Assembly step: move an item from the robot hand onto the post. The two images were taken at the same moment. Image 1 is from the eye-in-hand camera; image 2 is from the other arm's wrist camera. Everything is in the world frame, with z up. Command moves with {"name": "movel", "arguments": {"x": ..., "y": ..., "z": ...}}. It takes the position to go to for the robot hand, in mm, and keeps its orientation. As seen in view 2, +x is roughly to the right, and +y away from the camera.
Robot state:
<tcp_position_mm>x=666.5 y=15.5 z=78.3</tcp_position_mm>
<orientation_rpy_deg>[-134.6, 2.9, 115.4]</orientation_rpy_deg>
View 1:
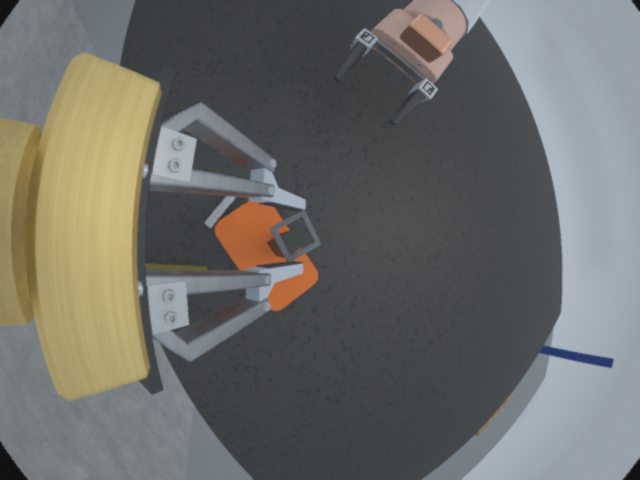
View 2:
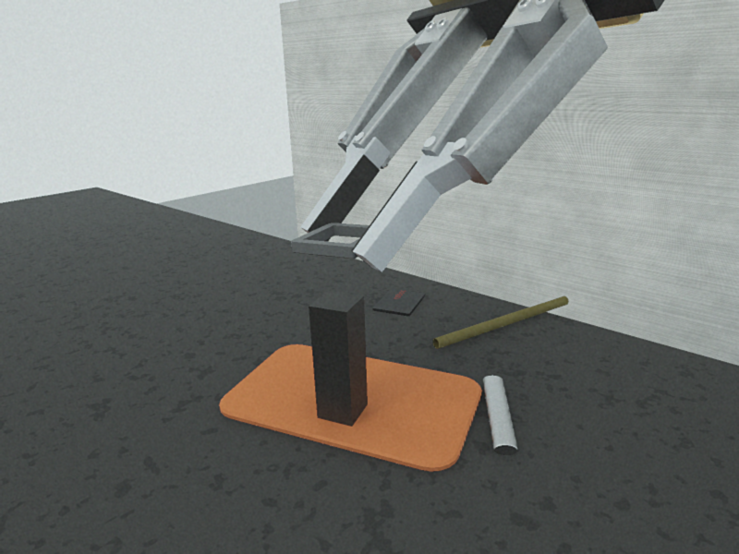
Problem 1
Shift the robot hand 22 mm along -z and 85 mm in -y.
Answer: {"name": "movel", "arguments": {"x": 666.5, "y": -69.5, "z": 56.3}}
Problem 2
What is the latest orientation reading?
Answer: [-134.6, 2.9, 115.4]
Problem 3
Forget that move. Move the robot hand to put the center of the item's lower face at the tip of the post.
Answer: {"name": "movel", "arguments": {"x": 663.4, "y": 19.9, "z": 54.2}}
